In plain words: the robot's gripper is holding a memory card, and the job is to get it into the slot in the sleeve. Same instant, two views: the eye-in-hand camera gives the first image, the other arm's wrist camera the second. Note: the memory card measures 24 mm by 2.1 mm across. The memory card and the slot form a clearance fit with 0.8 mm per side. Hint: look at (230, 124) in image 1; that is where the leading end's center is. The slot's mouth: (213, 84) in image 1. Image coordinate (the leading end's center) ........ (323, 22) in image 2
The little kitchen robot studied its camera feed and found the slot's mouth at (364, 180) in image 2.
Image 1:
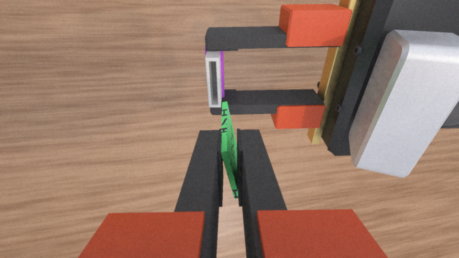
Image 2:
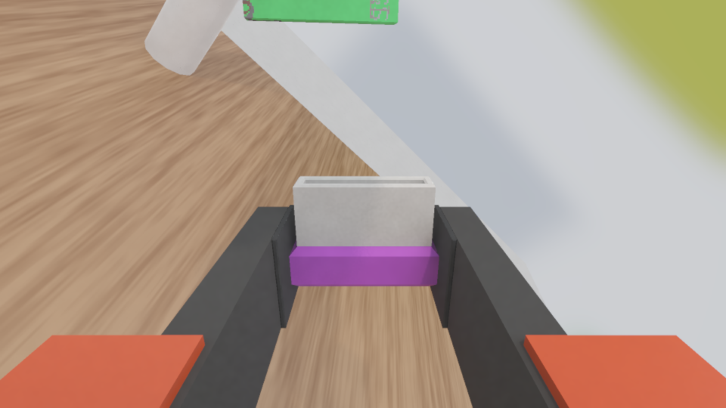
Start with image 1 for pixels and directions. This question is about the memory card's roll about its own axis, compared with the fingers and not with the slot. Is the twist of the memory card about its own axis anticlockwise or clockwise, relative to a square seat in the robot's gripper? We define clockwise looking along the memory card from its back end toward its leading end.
anticlockwise
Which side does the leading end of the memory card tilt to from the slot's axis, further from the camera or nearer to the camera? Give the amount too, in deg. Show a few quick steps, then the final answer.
If it were straight, the memory card would be seen about 35° from end-on
It's seen about 34° from end-on
Its back end leans 35 - 34 = 1° nearer to the camera, so its leading end points further from the camera
Answer: 1° further
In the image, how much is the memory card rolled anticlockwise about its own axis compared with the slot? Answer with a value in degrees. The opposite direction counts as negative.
10
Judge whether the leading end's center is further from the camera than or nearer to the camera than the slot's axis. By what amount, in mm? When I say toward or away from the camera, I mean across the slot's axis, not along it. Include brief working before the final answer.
Image 1: leading end at (230, 124), slot at (213, 84)
Image 2: leading end at (323, 22), slot at (364, 180)
Let g be the gap along the axis, d the offset away from image 1's camera, and s the offset to the right in image 1
s ≈ 9.5 mm
In image 1 it looks 16.4 mm out along the axis: 0.42 g + 0.9 d - 0.08 s = 16.4
In image 2 it looks 25.2 mm out along the axis: 0.96 g + 0.03 d - 0.28 s = 25.2
Solving: g = 28.8 mm, d = 5.6 mm
Answer: 5.6 mm further
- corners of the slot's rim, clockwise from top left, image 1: (208, 61), (215, 61), (218, 105), (211, 105)
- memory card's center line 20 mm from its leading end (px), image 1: (230, 153)
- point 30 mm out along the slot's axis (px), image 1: (209, 113)
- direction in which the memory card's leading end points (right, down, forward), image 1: [-0.01, -0.58, 0.81]
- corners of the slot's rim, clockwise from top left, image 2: (305, 178), (423, 178), (426, 183), (302, 183)
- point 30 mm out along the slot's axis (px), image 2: (364, 22)
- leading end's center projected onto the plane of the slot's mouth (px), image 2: (329, 193)
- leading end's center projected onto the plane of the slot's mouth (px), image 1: (230, 95)
